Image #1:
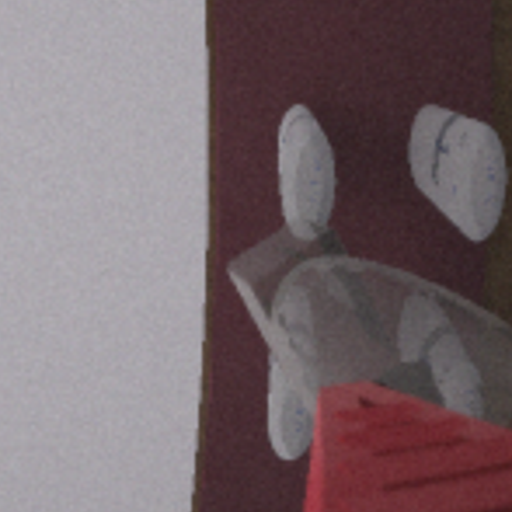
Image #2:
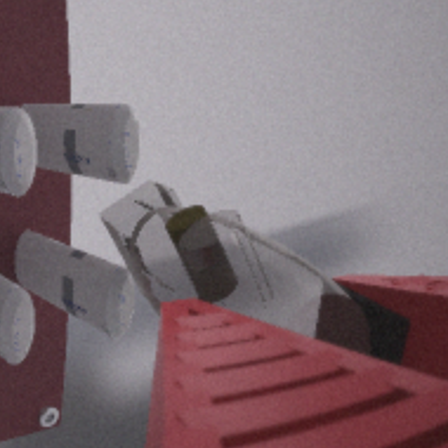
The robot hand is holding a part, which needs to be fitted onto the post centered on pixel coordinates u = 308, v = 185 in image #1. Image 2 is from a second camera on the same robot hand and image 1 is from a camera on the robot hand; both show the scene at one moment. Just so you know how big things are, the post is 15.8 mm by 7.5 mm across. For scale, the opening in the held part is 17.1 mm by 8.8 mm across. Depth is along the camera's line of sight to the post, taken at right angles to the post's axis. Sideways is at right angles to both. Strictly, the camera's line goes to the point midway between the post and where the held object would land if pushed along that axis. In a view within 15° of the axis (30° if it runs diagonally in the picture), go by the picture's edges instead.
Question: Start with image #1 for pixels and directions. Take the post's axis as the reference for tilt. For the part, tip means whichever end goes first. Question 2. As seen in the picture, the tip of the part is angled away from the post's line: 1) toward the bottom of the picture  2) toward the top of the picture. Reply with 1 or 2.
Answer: 1

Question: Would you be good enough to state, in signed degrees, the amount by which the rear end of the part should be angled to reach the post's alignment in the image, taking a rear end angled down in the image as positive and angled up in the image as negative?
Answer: +2°

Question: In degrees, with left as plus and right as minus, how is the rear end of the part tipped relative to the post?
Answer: -20°

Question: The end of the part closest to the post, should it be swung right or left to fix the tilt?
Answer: It should be swung right.

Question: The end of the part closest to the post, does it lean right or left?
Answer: It leans left.

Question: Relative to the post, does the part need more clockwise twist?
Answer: Yes.

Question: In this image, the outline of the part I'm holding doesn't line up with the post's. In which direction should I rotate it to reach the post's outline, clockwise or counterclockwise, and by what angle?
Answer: Clockwise, 30°.

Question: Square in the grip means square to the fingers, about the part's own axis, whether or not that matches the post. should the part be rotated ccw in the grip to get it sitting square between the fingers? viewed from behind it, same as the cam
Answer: no

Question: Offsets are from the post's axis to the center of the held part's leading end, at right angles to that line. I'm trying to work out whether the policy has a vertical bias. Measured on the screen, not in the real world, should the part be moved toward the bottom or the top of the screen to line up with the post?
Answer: Top

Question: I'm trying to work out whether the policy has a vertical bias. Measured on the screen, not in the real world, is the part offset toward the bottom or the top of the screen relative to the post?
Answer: Bottom
